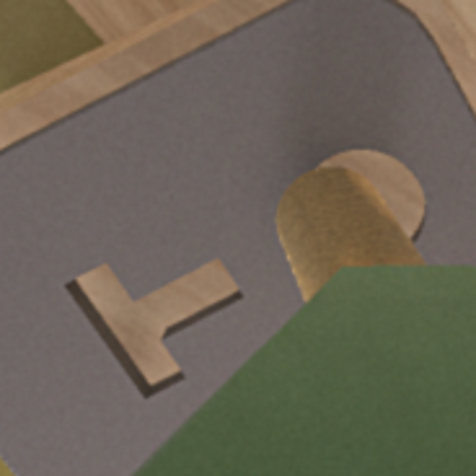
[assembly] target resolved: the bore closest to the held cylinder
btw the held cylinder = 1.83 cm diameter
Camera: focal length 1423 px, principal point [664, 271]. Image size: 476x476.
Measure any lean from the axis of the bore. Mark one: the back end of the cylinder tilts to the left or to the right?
right
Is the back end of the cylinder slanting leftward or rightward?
It slants rightward.
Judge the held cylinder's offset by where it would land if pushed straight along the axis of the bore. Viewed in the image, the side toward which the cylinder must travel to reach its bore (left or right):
Right
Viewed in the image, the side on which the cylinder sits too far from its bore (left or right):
Left
